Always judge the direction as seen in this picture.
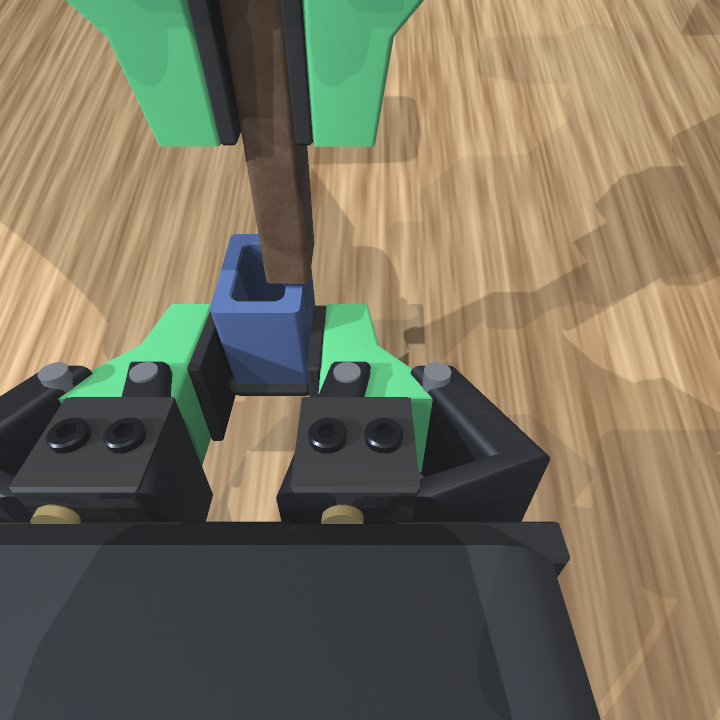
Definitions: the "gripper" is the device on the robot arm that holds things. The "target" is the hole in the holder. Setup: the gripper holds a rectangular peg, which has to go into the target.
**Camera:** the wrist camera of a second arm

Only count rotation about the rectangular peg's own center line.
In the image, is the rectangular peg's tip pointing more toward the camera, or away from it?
away
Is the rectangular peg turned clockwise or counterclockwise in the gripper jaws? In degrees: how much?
0°
